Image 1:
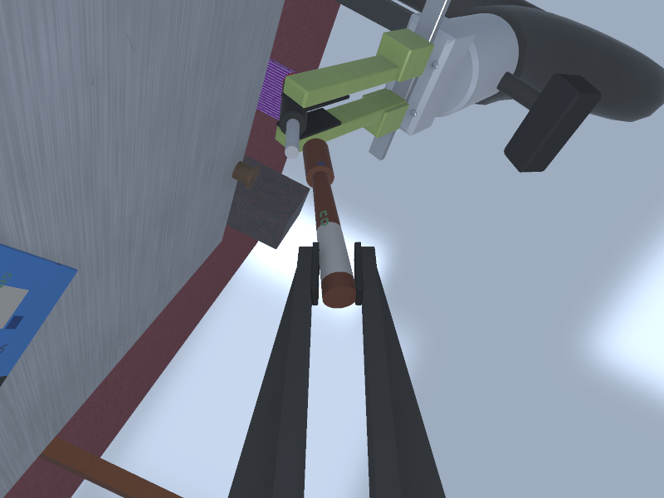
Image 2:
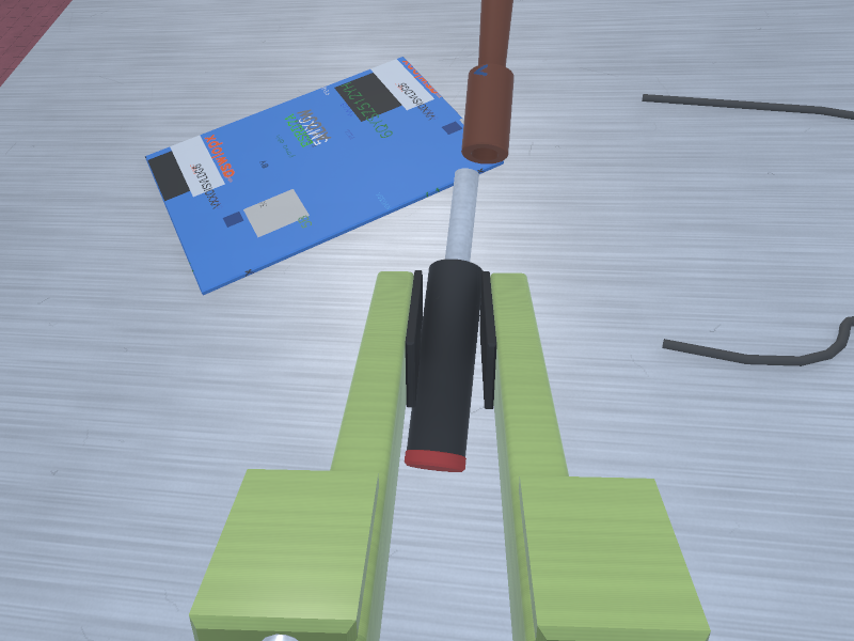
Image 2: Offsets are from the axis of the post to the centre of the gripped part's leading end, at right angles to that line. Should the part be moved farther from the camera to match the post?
Yes
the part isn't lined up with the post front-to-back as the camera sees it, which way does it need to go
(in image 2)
back, away from the camera
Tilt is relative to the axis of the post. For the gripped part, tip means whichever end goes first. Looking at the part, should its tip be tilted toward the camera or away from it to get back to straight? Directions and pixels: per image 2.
toward
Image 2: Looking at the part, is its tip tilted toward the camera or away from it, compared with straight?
away
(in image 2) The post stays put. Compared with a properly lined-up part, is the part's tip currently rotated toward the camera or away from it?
The tip is rotated 4.5° away from the camera.
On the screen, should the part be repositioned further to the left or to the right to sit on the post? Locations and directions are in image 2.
It should be repositioned further to the left.
